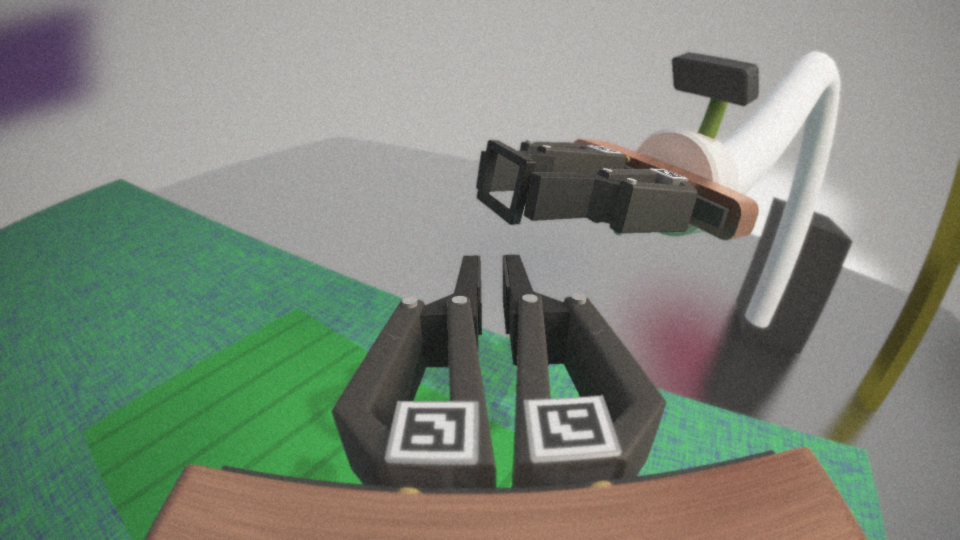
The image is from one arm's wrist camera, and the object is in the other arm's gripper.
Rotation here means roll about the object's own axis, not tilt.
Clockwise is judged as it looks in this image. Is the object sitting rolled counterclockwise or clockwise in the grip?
Clockwise
